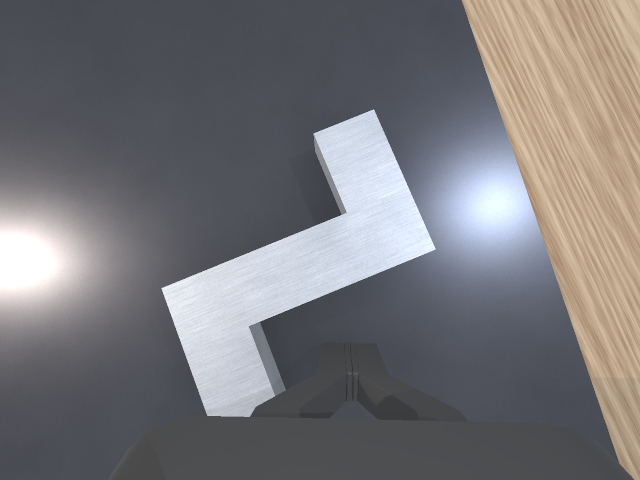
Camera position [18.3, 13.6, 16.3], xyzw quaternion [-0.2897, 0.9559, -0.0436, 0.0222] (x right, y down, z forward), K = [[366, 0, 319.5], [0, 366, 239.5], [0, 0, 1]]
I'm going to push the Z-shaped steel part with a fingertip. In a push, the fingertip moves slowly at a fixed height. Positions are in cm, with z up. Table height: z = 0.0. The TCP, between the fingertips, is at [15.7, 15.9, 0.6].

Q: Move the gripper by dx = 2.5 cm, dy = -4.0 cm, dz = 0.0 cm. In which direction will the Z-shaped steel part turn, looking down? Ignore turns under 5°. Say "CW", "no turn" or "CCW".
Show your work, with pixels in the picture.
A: The push goes from [349, 355] to [352, 244].
In the picture, it goes mostly up.
The center of mass is at [300, 269].
The push's line passes right of the center of mass.
Pushing up, right of the center of mass, turns it counterclockwise.
Answer: CCW

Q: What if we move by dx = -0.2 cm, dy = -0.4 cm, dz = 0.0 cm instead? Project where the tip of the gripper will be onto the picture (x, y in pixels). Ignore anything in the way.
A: [358, 349]

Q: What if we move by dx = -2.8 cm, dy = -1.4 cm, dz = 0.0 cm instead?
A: [424, 366]

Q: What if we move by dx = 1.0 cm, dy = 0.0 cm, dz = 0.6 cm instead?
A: [328, 344]
